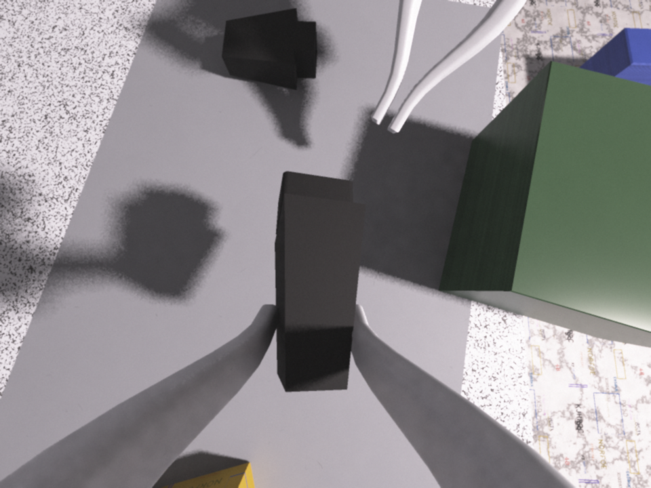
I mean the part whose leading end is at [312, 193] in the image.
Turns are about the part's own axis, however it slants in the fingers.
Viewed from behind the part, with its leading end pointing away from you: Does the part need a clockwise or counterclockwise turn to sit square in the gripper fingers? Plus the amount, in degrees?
counterclockwise, 14°

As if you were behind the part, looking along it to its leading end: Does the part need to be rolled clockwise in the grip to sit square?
no

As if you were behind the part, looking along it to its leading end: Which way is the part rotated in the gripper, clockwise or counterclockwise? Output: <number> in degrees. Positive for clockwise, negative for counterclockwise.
+14
